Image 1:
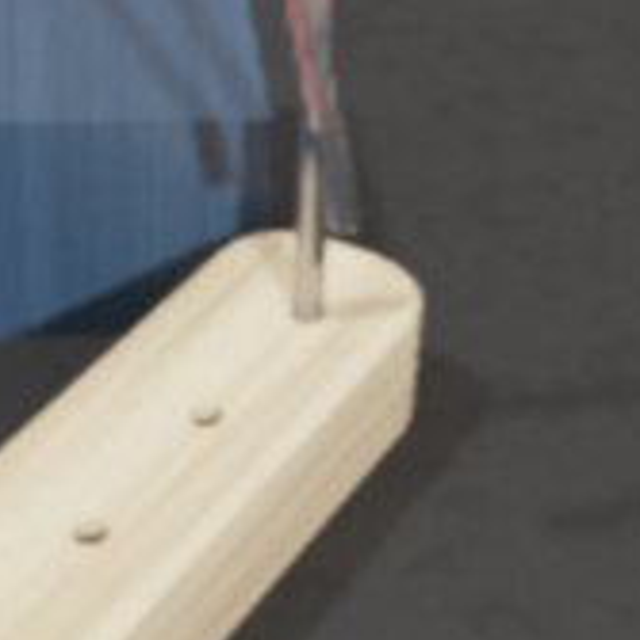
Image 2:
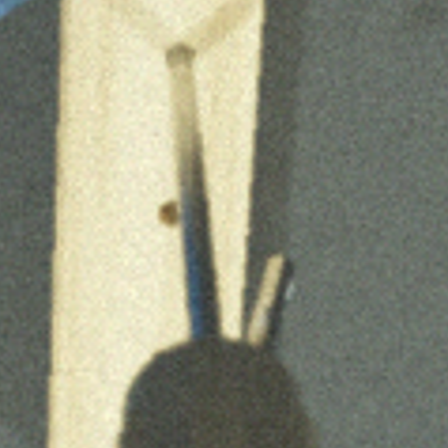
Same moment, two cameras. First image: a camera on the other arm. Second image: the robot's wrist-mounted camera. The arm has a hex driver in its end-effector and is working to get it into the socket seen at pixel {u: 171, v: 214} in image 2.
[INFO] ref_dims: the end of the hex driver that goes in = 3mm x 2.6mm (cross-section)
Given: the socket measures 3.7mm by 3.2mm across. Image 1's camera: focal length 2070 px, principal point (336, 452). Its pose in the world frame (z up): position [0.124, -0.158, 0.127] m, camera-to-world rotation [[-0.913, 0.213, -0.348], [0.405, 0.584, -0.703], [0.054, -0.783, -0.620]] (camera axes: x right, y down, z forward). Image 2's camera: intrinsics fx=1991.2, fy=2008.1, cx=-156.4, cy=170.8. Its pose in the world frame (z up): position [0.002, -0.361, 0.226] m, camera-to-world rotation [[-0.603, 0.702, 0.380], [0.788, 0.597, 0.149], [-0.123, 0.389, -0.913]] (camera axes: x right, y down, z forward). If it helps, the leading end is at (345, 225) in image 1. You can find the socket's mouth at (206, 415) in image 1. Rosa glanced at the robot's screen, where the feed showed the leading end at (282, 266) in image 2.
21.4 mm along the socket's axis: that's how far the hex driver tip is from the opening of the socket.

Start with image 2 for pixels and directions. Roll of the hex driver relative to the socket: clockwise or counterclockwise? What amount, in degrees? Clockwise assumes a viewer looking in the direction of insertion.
Unclear from this view: somewhere between 19° clockwise and 18° counterclockwise. I'd look again from closer, or from another side.
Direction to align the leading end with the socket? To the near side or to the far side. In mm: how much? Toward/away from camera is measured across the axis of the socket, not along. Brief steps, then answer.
Image 2: leading end at (282, 266), socket at (171, 214)
Image 1: leading end at (345, 225), socket at (206, 415)
Let g be the gap along the axis, d the offset away from image 2's camera, and s the offset to the right in image 2
s ≈ 11.1 mm
In image 2 it looks 6.1 mm out along the axis: 0.41 g + 0.91 d - 0.05 s = 6.1
In image 1 it looks 15.9 mm out along the axis: 0.79 g - 0.57 d - 0.21 s = 15.9
Solving: g = 21.4 mm, d = -2.3 mm
=> far side, 2.3 mm
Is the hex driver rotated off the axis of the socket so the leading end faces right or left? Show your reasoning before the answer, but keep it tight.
Leading end at (282, 266)
10 mm back along its center line: (268, 319)
If it were straight, that would be at (290, 310)
The difference has a component of 22.2 px left
At about 10.3 px/mm, that's 22.2 / 10.3 = 2.2 mm
Its rear end leans asin(2.2 / 10) = 13° that way, so its leading end points right
=> right
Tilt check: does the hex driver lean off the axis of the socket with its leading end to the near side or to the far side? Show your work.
Leading end at (282, 266)
10 mm back along its center line: (268, 319)
If it were straight, that would be at (290, 310)
The difference has a component of 7.3 px to the far side
At about 9.08 px/mm, that's 7.3 / 9.08 = 0.8 mm
Its rear end leans asin(0.8 / 10) = 5° that way, so its leading end points to the near side
=> near side
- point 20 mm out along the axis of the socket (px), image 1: (209, 224)
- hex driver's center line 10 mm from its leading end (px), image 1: (323, 120)
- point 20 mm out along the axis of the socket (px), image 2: (176, 292)
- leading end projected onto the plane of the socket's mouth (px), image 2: (267, 184)
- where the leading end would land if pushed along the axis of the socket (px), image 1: (332, 429)
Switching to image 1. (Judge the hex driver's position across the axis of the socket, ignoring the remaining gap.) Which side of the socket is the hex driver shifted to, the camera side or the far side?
The camera side, 1.3 mm.
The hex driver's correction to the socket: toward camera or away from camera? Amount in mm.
Away from camera, 1.3 mm.
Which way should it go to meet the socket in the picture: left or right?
Left
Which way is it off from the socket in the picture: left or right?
Right
